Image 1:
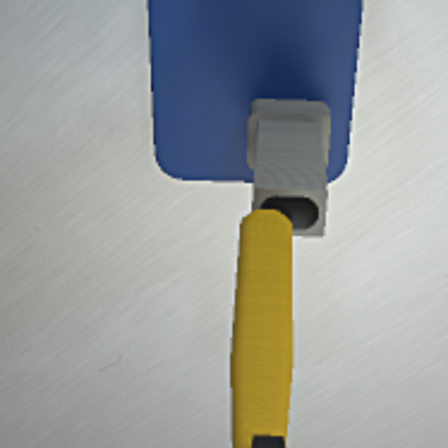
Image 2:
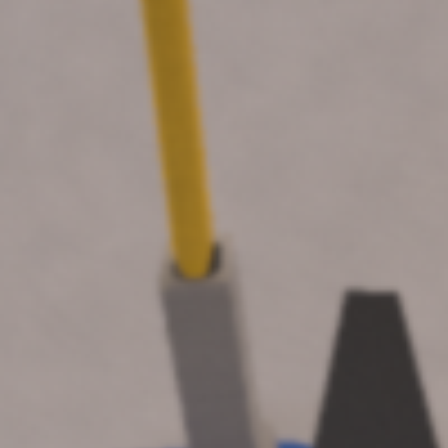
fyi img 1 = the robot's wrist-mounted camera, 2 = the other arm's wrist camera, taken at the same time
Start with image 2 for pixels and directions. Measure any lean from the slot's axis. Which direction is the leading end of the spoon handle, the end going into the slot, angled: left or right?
left
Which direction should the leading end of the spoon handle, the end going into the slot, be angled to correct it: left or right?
right
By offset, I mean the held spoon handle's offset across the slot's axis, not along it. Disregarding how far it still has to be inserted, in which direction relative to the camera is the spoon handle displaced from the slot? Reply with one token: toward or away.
toward
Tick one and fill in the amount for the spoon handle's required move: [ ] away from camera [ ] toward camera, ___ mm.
Away from camera, 4.7 mm
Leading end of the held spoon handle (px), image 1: [266, 216]
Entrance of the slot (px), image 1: [289, 213]
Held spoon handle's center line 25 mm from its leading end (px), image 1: [264, 284]
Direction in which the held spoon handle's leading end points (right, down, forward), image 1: [0.03, -0.68, 0.73]
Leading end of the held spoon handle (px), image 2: [196, 267]
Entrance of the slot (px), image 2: [196, 260]
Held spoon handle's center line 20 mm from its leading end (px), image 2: [180, 138]
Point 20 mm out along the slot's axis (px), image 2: [175, 133]
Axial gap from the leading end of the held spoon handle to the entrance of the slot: 1.3 mm
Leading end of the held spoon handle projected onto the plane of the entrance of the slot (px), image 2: [197, 275]
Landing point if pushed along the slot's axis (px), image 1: [266, 213]
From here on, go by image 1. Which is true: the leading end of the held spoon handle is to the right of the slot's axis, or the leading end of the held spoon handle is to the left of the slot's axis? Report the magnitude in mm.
Left, 4.7 mm
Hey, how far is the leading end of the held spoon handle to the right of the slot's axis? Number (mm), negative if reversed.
-4.7
